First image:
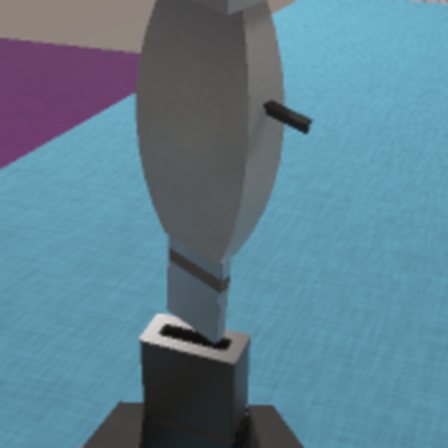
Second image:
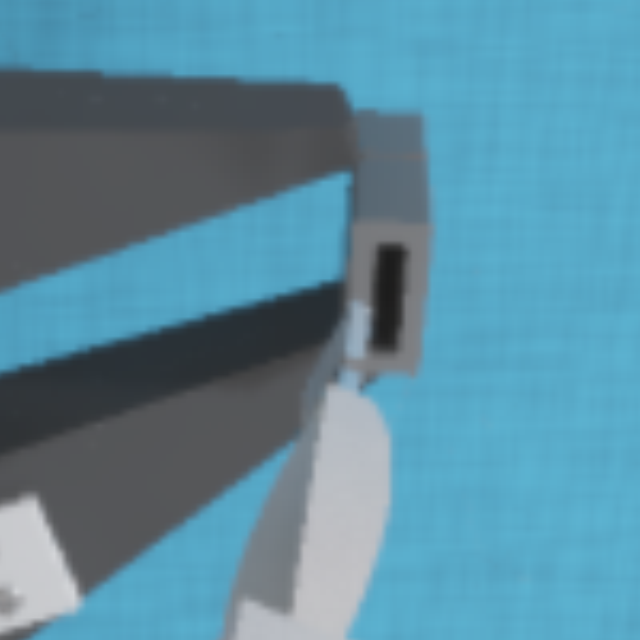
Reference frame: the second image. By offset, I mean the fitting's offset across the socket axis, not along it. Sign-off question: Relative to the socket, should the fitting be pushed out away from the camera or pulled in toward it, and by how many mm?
In toward the camera, 1.6 mm

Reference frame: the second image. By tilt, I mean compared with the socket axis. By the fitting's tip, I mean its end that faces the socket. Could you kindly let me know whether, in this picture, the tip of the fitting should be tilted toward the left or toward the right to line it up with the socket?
The tip should be tilted toward the left.

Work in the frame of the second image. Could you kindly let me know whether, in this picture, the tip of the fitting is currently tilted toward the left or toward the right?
The tip is tilted toward the right.

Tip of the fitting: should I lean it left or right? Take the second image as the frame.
Left.

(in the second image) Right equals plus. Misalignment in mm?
-5.4 mm

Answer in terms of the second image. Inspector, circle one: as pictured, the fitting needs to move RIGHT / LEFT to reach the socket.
Right

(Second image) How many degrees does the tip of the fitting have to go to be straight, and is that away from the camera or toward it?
4.6°, away from the camera

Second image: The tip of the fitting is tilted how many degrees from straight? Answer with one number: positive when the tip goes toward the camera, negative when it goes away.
+4.6°

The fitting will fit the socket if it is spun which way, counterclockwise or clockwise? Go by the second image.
counterclockwise

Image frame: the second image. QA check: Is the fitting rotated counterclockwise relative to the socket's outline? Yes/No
No
